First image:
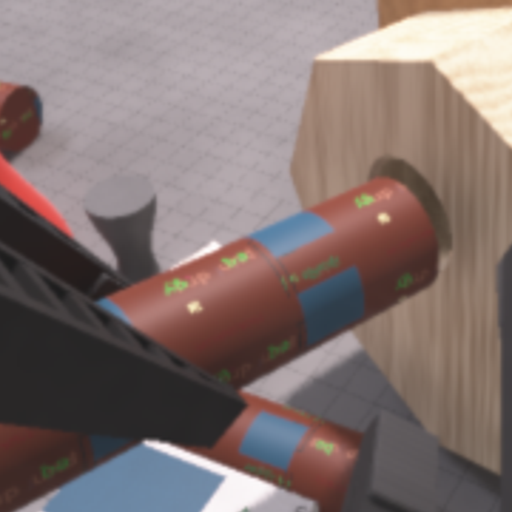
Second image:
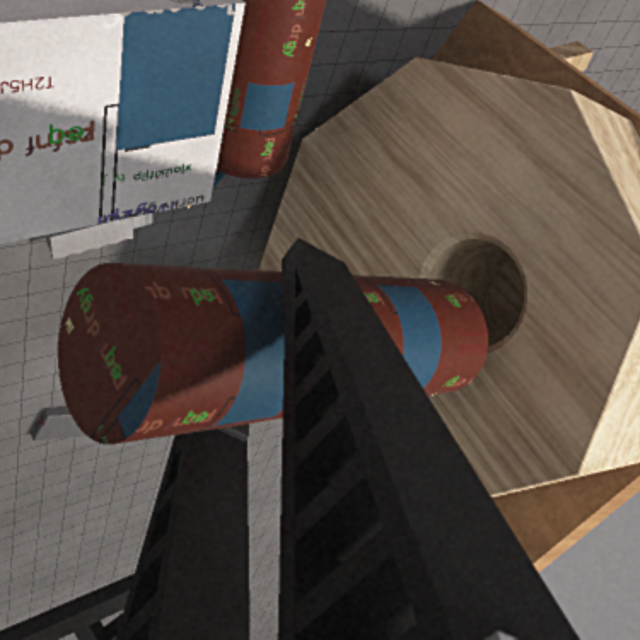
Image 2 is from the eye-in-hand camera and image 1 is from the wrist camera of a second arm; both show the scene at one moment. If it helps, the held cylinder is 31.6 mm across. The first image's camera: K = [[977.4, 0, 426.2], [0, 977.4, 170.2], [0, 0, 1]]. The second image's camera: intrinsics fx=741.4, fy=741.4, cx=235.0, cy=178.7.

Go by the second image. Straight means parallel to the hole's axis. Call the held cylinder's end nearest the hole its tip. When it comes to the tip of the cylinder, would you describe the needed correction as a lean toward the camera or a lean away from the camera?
Toward
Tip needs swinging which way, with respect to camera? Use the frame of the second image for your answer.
Toward the camera.
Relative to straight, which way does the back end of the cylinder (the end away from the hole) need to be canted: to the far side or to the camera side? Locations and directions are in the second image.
Far side
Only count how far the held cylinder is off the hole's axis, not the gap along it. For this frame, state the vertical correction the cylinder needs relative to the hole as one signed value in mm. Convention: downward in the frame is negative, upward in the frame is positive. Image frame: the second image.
+12.9 mm
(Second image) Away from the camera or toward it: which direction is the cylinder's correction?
Toward the camera.
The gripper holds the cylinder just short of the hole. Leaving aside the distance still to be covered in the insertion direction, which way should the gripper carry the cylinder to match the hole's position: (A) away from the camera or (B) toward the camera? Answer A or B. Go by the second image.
B
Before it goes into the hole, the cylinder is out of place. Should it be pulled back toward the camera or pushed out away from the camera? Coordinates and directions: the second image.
Pulled back
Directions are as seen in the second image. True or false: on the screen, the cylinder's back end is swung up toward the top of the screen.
False
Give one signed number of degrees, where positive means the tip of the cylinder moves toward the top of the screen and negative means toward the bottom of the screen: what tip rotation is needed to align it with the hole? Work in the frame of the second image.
-3
